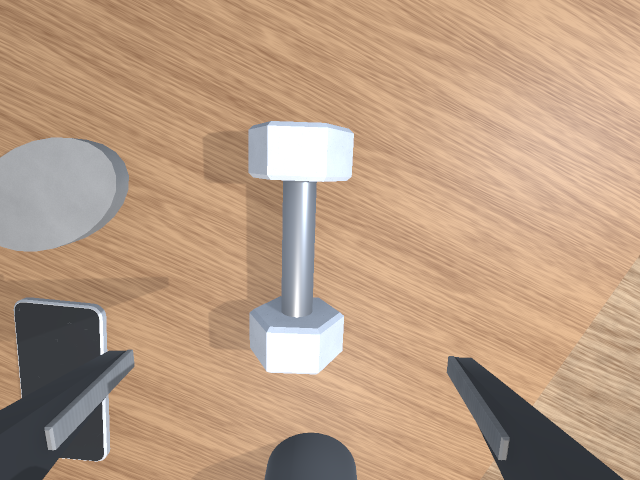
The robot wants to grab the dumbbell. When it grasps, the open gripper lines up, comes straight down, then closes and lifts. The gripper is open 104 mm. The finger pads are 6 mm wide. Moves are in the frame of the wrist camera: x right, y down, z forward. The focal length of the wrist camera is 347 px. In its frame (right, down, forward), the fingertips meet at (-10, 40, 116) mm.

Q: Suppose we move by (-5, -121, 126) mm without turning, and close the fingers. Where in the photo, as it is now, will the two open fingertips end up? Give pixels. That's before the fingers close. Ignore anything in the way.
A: (223, 123) and (372, 125)

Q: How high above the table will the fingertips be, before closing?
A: 29 mm

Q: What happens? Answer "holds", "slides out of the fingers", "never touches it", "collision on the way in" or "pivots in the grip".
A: slides out of the fingers

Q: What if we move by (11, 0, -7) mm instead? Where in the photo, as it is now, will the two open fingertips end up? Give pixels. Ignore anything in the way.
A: (155, 365) and (489, 372)

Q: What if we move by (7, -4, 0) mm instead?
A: (154, 347) and (466, 353)
